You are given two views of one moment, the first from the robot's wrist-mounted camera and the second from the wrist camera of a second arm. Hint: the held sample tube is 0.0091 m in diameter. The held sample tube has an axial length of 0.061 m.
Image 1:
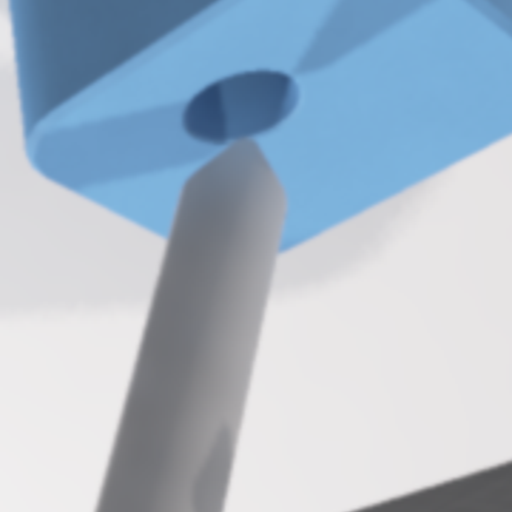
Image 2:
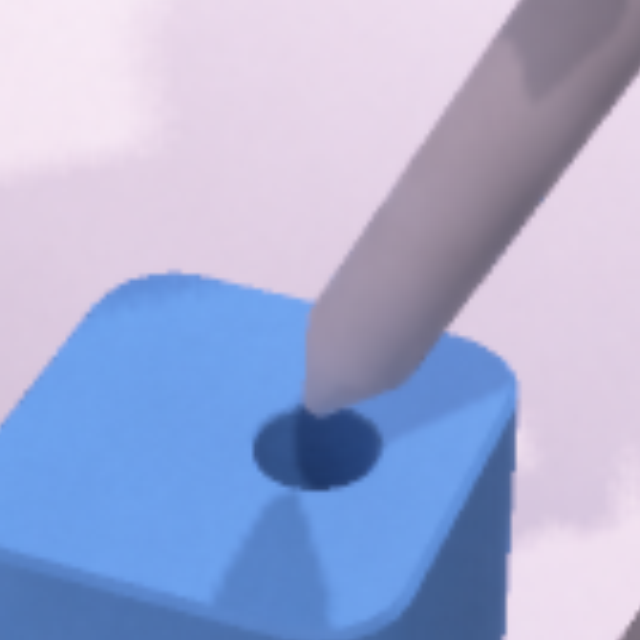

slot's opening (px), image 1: (242, 108)
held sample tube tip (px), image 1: (245, 148)
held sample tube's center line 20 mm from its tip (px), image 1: (211, 291)
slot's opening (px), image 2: (315, 446)
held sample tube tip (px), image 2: (316, 404)
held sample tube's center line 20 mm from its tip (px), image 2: (432, 242)
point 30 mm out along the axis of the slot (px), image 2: (311, 115)
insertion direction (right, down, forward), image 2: [0.00, 0.72, 0.69]
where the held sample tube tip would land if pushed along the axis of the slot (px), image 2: (317, 444)
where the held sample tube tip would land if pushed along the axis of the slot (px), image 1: (239, 110)
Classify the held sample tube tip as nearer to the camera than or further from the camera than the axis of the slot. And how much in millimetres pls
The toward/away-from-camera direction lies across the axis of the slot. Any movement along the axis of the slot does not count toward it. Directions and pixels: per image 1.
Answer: 0.1 mm further
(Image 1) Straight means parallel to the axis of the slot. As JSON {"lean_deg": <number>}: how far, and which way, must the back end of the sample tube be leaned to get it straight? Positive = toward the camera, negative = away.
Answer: {"lean_deg": -24.9}
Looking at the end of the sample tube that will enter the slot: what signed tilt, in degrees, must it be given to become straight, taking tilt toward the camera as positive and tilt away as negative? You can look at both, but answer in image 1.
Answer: 24.9°
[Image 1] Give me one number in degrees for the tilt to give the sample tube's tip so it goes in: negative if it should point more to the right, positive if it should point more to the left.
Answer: +12.7°
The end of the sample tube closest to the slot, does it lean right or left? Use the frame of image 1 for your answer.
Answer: It leans right.
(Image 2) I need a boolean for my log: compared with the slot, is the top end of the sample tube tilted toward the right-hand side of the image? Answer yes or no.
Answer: yes
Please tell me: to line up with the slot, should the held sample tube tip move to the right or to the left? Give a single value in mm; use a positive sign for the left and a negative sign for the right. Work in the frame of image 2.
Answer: 0.1
